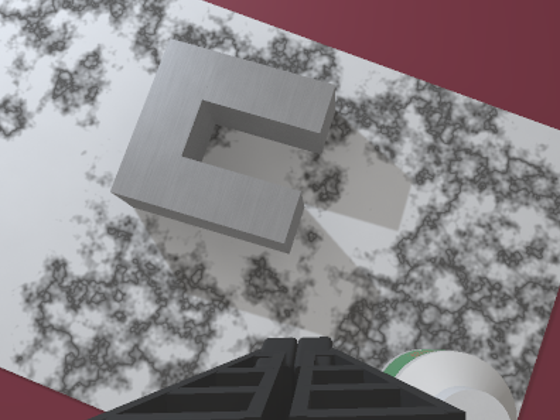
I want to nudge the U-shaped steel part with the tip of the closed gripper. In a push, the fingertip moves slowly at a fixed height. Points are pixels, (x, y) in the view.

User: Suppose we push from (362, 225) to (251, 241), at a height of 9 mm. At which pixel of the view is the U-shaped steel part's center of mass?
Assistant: (222, 145)

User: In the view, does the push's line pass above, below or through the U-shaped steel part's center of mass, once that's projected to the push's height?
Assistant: Below it

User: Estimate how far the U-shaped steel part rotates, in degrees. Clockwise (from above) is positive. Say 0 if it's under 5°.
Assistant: 25
